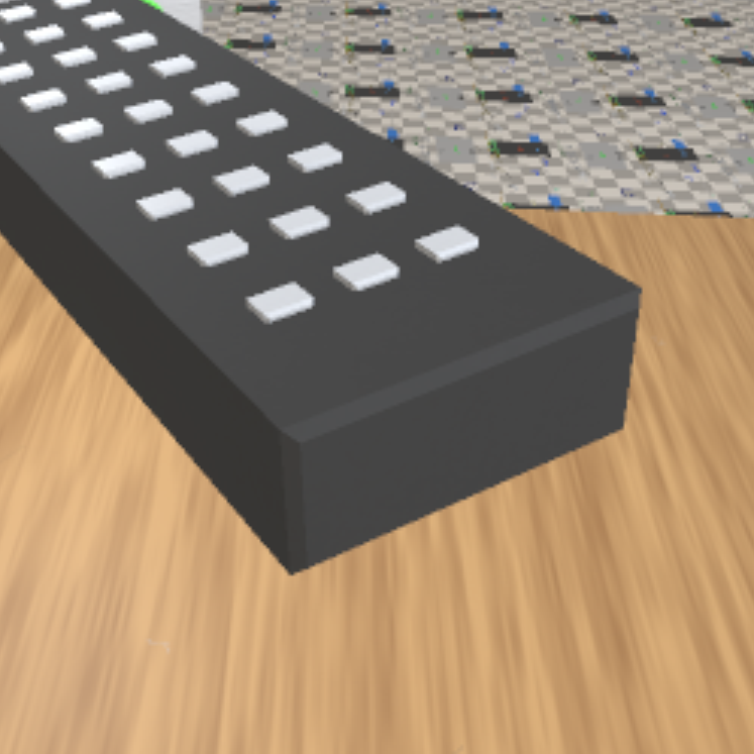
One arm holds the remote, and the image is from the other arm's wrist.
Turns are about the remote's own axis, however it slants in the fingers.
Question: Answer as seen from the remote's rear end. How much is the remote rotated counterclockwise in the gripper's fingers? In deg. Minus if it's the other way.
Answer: -4.7
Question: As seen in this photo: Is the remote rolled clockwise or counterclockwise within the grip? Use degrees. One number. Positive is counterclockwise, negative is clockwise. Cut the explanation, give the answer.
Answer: 4.7
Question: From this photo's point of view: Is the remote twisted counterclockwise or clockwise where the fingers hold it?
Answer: counterclockwise
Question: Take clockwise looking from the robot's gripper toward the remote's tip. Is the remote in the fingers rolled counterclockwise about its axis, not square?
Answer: no
